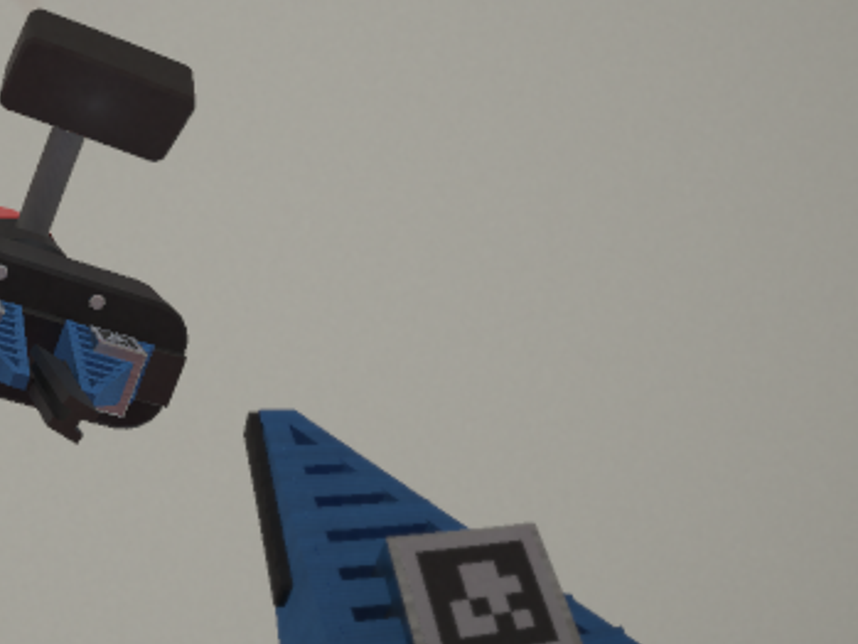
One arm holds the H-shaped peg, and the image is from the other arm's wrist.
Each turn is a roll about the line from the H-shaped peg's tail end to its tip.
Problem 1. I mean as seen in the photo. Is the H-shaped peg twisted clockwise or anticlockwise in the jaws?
clockwise

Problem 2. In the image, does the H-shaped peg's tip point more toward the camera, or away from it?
toward

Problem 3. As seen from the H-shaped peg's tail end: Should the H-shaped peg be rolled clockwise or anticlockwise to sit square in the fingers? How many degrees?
18° clockwise

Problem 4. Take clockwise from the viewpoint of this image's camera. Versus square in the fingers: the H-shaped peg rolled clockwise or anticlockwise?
clockwise

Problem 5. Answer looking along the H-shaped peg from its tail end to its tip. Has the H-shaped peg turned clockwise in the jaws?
no
